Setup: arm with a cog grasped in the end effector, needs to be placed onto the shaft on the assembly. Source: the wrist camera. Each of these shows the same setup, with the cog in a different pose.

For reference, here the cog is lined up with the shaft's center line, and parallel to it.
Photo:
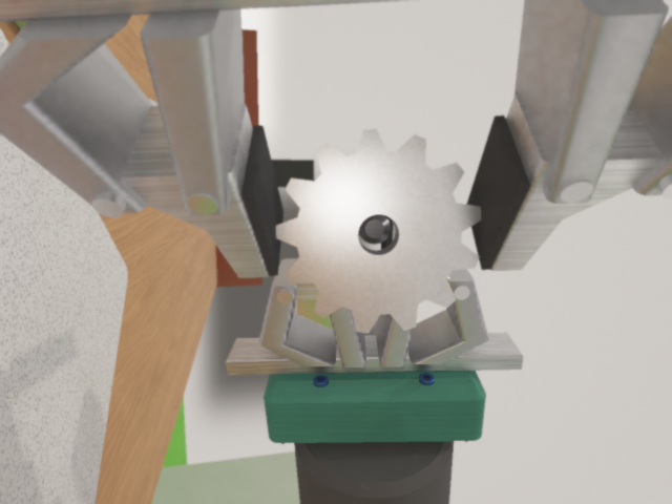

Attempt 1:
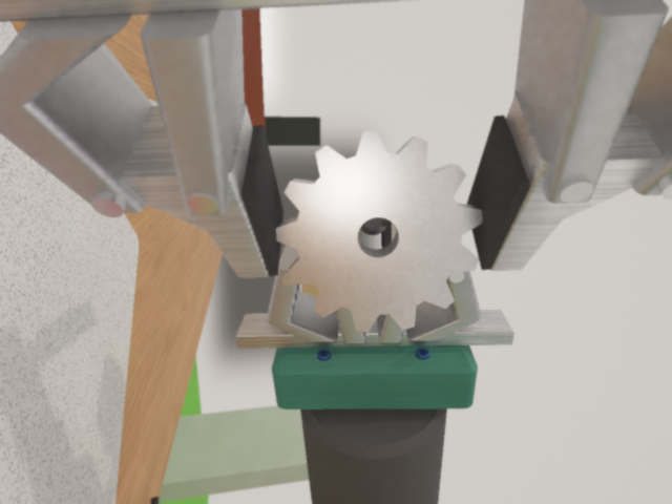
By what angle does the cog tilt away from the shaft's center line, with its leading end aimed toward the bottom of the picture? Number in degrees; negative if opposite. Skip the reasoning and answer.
0.2

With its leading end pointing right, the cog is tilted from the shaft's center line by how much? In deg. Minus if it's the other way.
0.0

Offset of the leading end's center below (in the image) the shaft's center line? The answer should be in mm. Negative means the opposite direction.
0.0
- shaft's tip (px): (373, 221)
